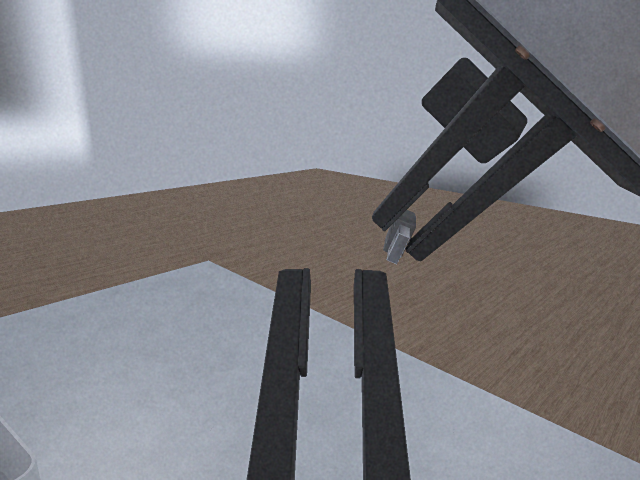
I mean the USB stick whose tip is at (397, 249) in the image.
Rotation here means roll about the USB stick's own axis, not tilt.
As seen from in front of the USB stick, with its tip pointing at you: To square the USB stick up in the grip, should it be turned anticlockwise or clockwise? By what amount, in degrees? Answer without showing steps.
20 degrees clockwise
